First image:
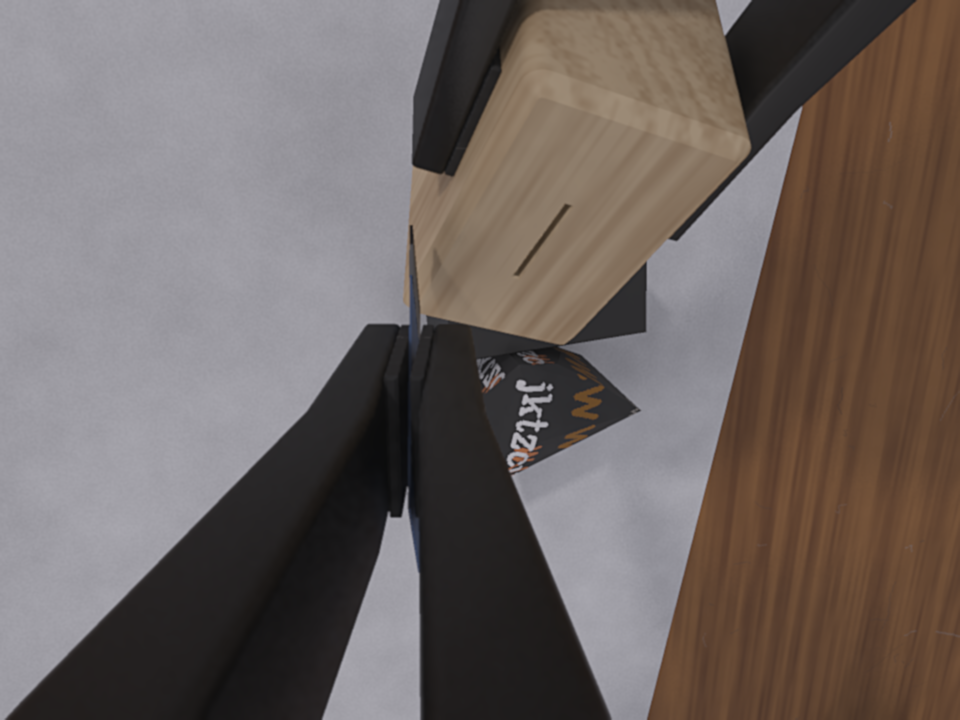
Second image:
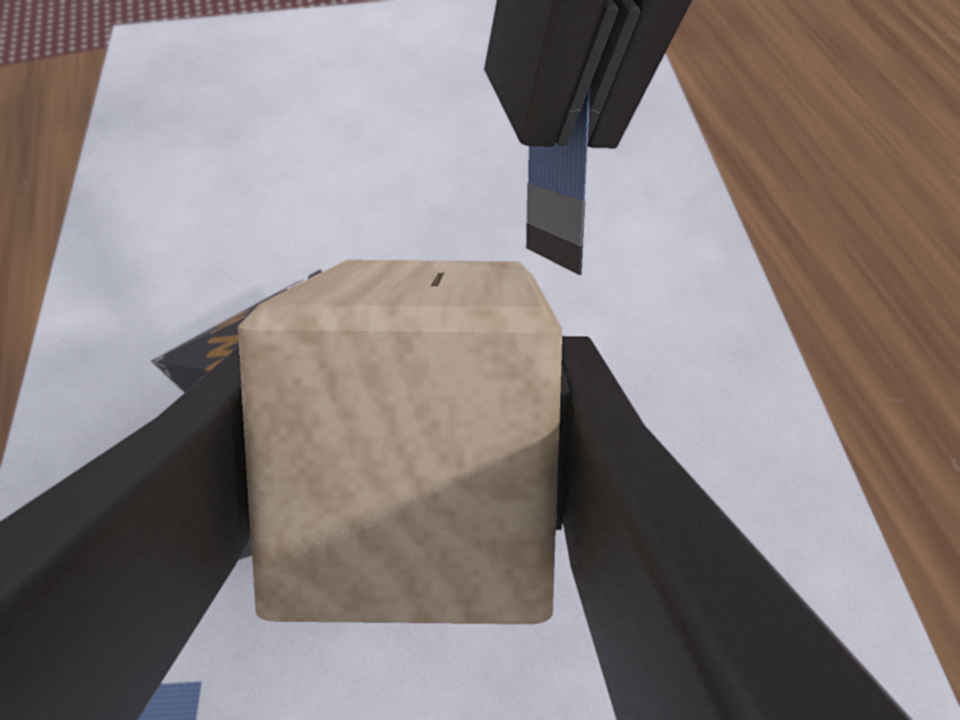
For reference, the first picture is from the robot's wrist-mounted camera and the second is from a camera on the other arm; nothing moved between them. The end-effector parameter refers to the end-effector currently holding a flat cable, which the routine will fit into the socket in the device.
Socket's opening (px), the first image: (540,244)
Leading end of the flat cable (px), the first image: (415,268)
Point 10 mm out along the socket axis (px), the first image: (542,299)
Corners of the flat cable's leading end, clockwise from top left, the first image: (409,226), (413,226), (420,305), (417,305)
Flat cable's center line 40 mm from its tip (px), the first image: (414,506)
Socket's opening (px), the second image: (437,277)
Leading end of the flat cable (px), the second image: (551,260)
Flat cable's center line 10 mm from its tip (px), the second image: (554,191)
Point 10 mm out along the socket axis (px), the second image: (436,199)
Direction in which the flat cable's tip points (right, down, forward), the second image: [0.00, 0.94, 0.35]
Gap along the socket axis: 1.3 mm
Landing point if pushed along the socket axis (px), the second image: (551,270)
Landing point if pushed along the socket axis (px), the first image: (415,261)
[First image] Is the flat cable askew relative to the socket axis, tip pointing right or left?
Left
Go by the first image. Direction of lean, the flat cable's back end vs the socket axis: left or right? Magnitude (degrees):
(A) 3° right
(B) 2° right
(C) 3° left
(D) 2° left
A
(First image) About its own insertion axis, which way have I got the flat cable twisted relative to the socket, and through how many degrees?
Counterclockwise, through 21 degrees.
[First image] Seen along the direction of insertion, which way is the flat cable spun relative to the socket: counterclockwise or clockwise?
It's spun counterclockwise.
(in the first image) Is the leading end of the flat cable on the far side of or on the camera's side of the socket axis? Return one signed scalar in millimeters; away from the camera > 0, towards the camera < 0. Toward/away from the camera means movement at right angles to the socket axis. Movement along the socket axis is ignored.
4.5
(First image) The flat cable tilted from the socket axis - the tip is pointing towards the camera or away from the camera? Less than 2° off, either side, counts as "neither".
Away
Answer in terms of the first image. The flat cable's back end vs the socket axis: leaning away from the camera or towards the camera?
Towards
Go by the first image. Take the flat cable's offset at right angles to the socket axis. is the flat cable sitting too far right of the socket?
no
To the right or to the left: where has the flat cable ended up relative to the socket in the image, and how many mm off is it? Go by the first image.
To the left, 18.8 mm
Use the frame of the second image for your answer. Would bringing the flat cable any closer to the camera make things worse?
No
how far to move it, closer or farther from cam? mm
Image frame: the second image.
closer, 11.2 mm
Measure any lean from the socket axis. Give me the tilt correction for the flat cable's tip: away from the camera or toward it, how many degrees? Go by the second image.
Toward the camera, 8°
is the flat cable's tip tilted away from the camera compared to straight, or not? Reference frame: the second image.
yes
